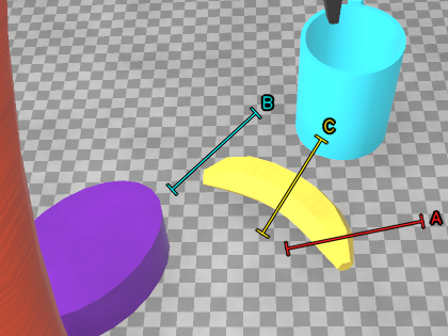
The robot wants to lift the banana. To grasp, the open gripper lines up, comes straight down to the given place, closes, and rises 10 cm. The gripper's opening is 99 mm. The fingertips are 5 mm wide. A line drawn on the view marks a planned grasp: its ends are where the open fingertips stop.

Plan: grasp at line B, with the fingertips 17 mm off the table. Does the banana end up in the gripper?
No
